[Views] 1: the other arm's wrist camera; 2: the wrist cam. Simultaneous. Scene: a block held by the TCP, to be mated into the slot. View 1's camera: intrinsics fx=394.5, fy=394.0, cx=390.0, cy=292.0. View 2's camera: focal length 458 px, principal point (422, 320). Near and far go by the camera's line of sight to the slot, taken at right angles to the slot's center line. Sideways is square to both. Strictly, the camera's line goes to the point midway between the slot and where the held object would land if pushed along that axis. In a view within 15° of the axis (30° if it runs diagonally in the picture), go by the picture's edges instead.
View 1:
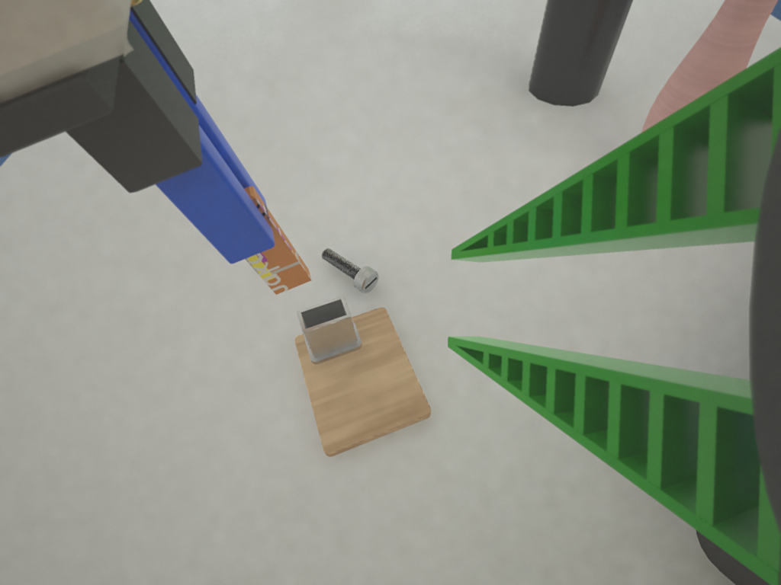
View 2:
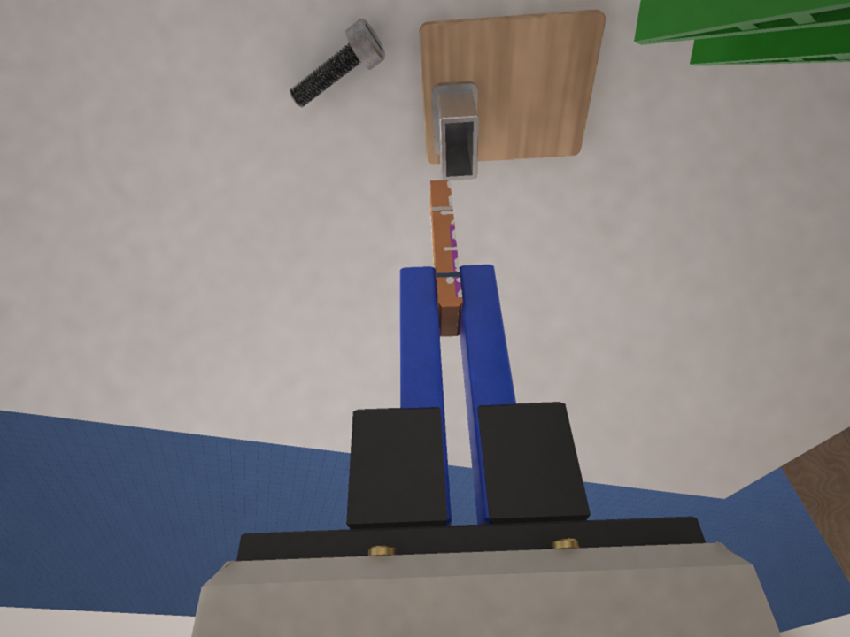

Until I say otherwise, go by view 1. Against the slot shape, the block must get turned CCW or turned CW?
CCW

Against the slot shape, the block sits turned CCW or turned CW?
CW

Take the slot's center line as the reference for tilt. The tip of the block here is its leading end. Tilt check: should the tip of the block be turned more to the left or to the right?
left

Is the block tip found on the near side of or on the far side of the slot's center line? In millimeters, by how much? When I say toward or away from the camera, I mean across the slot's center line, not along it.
8.6 mm to the far side

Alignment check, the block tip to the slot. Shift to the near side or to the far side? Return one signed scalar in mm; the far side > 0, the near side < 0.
-8.6

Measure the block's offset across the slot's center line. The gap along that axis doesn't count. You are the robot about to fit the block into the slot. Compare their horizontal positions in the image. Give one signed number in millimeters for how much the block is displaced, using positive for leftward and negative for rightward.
+7.9 mm
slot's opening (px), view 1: (323, 313)
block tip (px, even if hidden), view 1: (293, 283)
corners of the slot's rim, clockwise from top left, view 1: (300, 312), (340, 299), (346, 314), (305, 328)
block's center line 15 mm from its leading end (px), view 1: (279, 264)
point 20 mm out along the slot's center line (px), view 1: (315, 289)
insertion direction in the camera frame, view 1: [0.05, 0.59, 0.81]
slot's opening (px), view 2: (459, 150)
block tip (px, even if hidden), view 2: (439, 198)
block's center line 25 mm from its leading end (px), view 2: (443, 249)
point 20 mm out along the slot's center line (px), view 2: (463, 177)
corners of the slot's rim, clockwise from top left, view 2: (445, 123), (473, 121), (472, 175), (446, 176)
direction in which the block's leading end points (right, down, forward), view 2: [-0.03, -0.82, 0.57]
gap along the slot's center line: 18.6 mm
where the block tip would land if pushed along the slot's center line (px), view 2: (438, 172)
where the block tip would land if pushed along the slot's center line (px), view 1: (303, 306)

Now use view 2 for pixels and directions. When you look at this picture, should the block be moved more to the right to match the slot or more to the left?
right

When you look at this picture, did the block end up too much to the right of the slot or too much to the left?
left

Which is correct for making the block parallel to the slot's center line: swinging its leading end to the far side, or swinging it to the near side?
far side

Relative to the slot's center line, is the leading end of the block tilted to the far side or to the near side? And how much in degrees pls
9.8 degrees to the near side
